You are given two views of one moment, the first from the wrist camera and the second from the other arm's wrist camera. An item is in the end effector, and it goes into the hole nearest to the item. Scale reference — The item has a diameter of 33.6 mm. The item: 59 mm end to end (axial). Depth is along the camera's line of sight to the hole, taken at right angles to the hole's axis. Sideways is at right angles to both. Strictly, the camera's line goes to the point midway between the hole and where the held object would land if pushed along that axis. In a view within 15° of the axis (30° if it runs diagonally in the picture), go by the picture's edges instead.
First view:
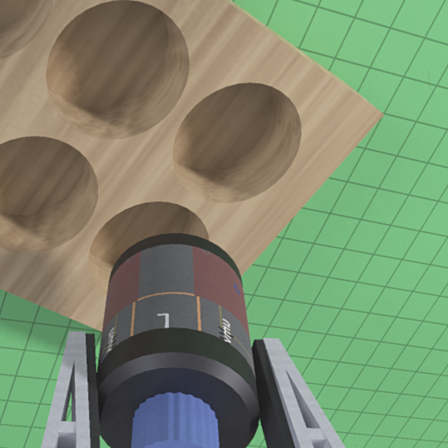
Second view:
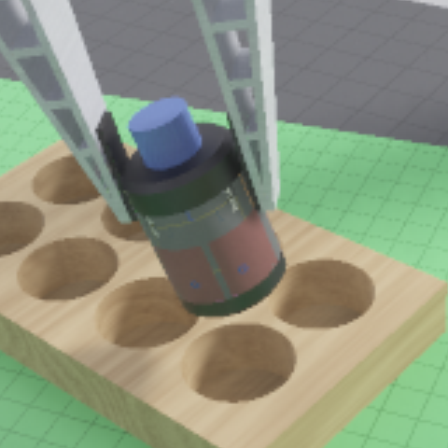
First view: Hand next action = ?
Swing the item's rear end 13.7° to the right and 7.5° away from the viewer, pivoting on its leading end. Shift the item 3.1 mm to the left and 6.8 mm away from the viewer. Then guide it straight in.
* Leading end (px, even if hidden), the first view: [174, 285]
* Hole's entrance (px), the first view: [149, 255]
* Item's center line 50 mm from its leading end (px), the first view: [175, 434]
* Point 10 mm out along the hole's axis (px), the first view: [158, 275]
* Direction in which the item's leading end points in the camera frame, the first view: [0.11, -0.51, 0.85]
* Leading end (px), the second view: [235, 285]
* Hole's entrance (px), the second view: [238, 361]
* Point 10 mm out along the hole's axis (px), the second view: [235, 336]
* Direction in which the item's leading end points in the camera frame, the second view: [0.35, 0.74, 0.57]
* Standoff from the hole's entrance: 24.0 mm
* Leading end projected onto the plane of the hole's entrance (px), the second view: [242, 344]
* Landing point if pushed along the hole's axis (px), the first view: [152, 233]
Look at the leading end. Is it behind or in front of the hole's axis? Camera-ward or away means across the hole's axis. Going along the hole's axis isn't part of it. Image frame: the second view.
Behind
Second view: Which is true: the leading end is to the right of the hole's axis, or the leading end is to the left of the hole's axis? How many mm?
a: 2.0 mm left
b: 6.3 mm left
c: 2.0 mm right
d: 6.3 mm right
c
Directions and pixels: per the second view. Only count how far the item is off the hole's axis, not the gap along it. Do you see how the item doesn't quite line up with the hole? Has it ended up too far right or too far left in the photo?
It's ended up too far right.
